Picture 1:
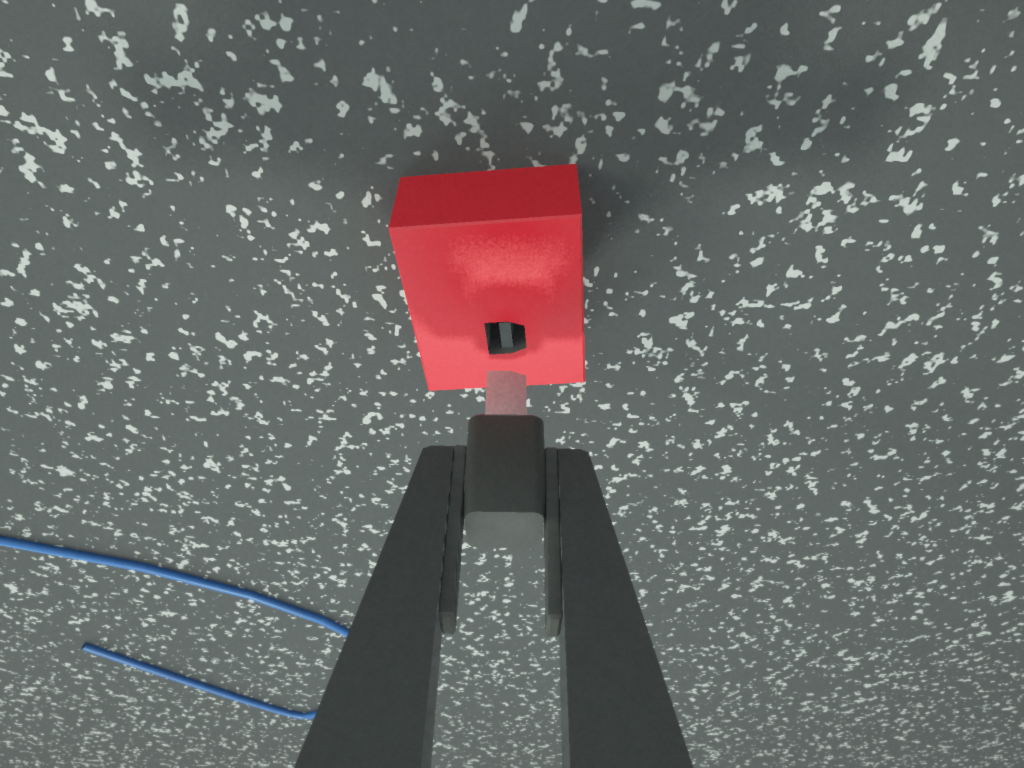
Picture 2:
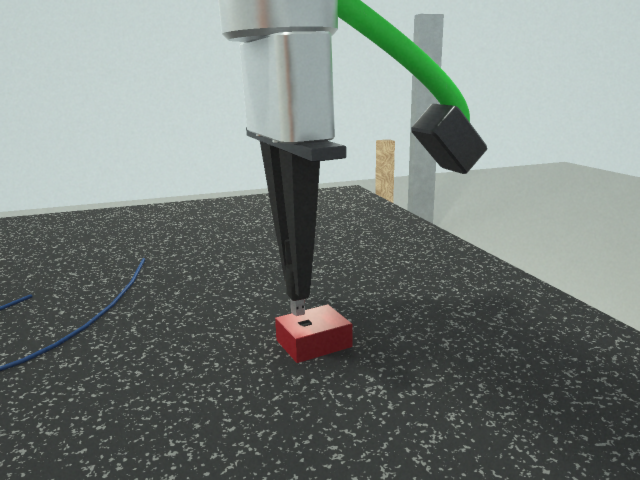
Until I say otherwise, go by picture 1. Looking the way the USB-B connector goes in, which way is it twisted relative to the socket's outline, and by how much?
Clockwise, 6°
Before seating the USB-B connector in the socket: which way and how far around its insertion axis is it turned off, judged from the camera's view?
clockwise 6°
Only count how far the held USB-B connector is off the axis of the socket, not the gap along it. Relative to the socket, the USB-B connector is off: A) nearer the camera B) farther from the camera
B
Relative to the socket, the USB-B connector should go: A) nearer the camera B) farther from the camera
A
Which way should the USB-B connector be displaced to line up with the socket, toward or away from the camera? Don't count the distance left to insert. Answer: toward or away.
toward
